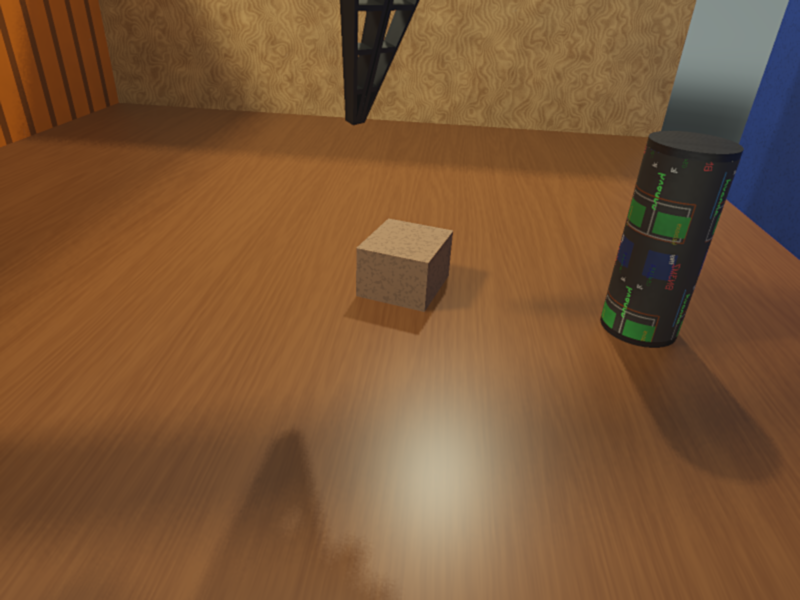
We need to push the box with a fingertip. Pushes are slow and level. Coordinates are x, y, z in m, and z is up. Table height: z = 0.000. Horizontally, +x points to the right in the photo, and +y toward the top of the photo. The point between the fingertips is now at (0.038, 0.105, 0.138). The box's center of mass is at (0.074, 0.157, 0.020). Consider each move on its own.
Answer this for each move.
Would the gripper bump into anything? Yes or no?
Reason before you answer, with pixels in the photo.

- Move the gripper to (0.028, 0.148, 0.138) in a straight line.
Path of the gripper's tip: (355, 121) to (345, 105)
Height above the table: 0.138 m to 0.138 m
Nothing is in the way.
Answer: No

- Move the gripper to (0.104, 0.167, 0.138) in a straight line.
Path of the gripper's tip: (355, 121) to (457, 105)
Height above the table: 0.138 m to 0.138 m
Nothing is in the way.
Answer: No
